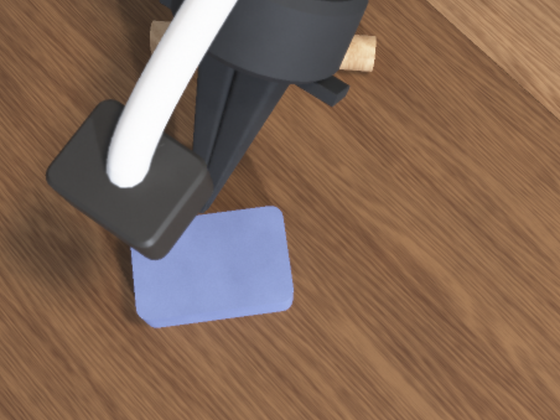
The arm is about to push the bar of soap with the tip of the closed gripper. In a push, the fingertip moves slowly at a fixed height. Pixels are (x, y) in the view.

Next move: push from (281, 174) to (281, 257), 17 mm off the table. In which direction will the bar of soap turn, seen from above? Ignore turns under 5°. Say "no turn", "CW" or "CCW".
CW

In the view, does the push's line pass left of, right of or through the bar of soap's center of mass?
Right of it

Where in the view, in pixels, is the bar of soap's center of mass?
(213, 267)
